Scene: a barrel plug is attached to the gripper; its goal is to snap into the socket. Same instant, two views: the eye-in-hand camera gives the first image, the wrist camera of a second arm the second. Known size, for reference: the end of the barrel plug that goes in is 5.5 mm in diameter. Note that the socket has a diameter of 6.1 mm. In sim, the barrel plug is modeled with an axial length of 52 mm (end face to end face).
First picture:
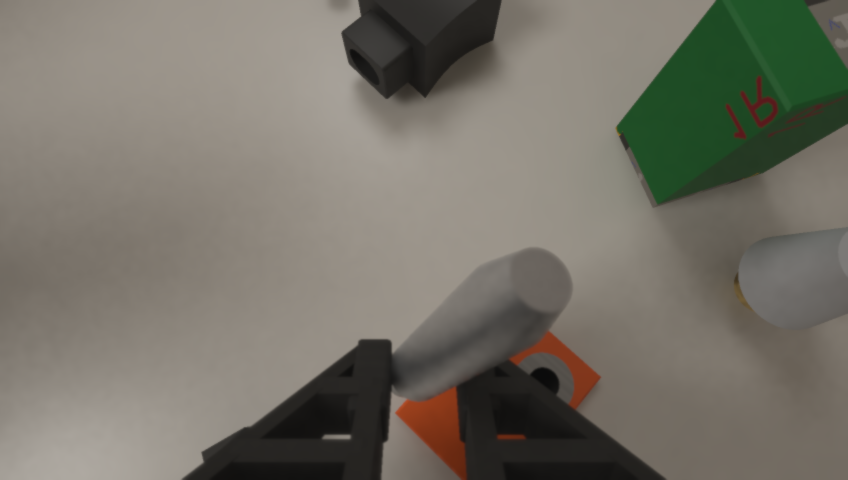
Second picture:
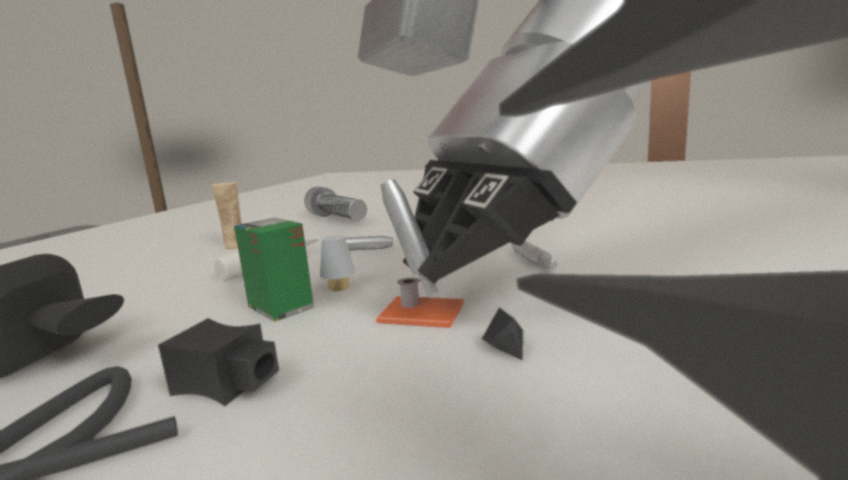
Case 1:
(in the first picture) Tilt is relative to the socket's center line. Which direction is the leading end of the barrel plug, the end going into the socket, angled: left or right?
left
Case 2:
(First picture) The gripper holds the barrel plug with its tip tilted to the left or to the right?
The tip is tilted to the left.
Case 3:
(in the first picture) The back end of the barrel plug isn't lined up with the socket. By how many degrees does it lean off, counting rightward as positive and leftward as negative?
+17°
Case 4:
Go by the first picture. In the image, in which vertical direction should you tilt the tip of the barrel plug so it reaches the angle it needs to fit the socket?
Up
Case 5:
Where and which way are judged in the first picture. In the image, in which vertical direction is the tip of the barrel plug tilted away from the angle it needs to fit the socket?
Down
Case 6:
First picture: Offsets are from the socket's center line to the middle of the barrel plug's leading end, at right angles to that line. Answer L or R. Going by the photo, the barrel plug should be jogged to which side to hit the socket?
R
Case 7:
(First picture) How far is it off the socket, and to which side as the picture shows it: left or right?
27.0 mm to the left
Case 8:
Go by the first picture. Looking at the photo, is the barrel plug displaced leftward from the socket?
Yes
